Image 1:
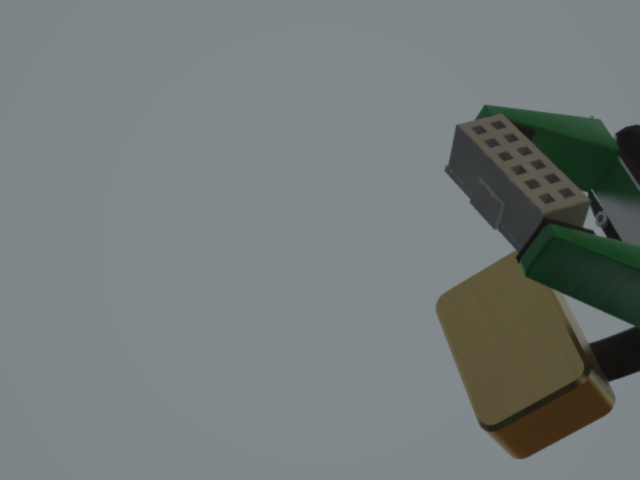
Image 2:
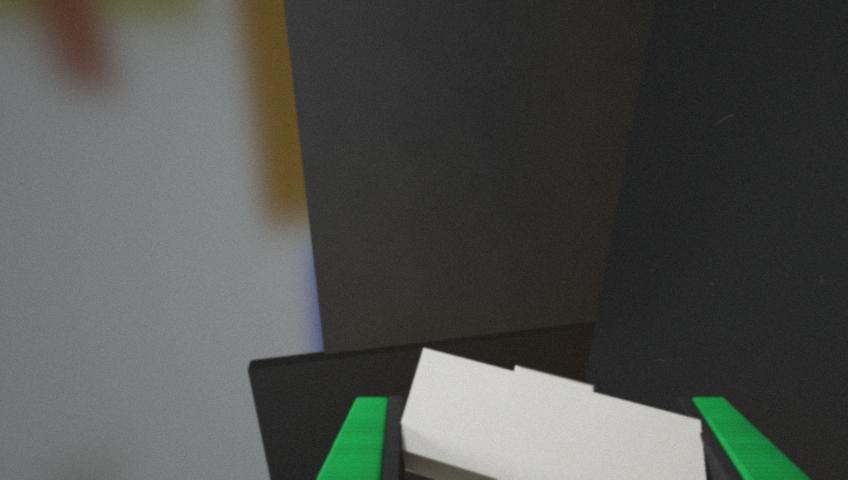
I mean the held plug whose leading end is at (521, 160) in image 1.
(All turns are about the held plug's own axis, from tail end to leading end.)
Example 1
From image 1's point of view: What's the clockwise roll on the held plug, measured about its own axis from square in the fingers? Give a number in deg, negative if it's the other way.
-16
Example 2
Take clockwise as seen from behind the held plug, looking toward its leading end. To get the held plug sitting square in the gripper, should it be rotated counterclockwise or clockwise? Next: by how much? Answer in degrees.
Counterclockwise, 16°
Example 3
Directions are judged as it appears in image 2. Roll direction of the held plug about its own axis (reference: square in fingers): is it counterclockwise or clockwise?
Clockwise
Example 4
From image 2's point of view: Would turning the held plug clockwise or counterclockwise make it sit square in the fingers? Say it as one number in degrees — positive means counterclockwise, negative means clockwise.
16
